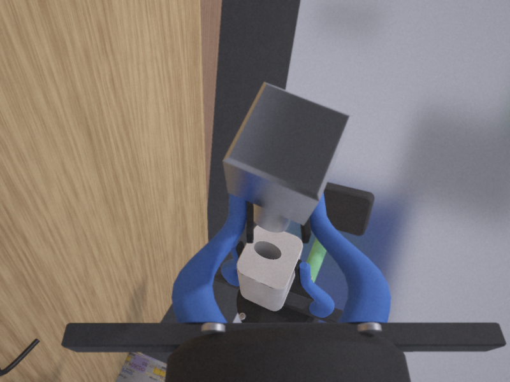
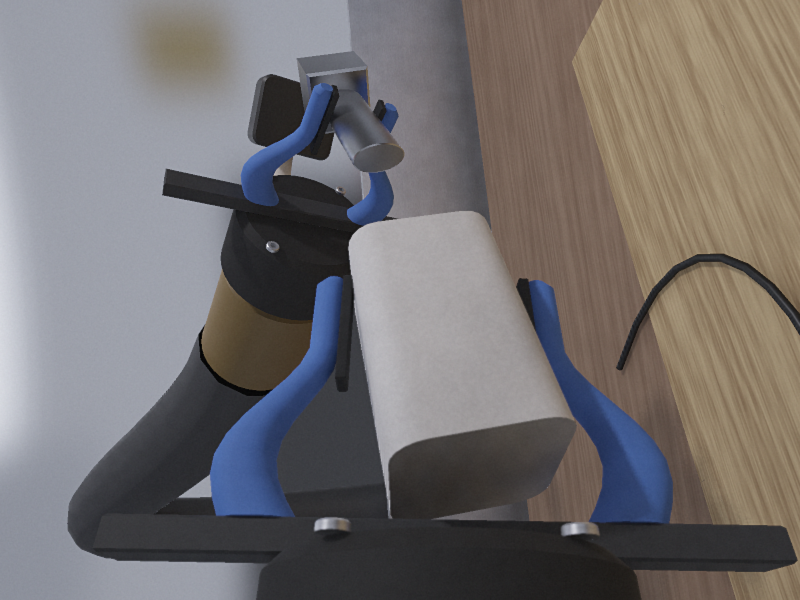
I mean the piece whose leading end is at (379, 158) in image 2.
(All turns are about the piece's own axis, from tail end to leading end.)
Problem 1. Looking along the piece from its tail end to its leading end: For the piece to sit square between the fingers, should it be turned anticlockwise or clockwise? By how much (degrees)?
Anticlockwise, 24°
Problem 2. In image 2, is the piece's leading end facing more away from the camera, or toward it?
Toward
